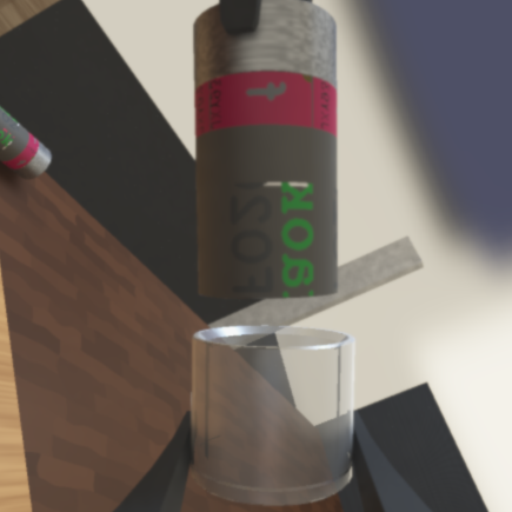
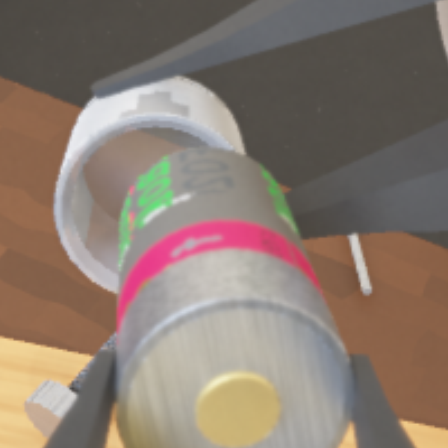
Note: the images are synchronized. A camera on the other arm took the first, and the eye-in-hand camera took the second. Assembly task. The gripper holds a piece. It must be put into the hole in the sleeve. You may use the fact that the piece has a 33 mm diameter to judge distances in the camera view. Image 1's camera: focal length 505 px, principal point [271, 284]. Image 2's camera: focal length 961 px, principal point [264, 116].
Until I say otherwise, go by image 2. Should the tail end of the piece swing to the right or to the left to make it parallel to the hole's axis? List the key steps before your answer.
Leading end at [204, 225]
50 mm back along its center line: [229, 363]
If it were straight, that would be at [219, 356]
The difference has a component of 9.7 px to the right
At about 6.84 px/mm, that's 9.7 / 6.84 = 1.4 mm
Its tail end leans asin(1.4 / 50) = 2° that way, so its leading end points to the left
So: left

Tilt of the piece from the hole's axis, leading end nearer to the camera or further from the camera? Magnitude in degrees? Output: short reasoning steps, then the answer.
Leading end at [204, 225]
50 mm back along its center line: [229, 363]
If it were straight, that would be at [219, 356]
The difference has a component of 7.3 px further from the camera
At about 6.08 px/mm, that's 7.3 / 6.08 = 1.2 mm
Its tail end leans asin(1.2 / 50) = 1° that way, so its leading end points nearer to the camera
So: 1° nearer
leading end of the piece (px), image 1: [268, 293]
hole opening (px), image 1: [273, 335]
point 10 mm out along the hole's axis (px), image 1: [274, 296]
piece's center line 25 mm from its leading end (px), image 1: [266, 187]
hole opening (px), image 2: [156, 210]
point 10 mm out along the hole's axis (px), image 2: [155, 228]
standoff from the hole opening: 11.2 mm
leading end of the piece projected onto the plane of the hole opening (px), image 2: [202, 204]
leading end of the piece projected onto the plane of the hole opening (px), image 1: [267, 340]

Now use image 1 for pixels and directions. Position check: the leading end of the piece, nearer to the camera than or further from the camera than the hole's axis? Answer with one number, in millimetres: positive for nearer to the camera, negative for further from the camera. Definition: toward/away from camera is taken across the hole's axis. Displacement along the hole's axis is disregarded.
9.5
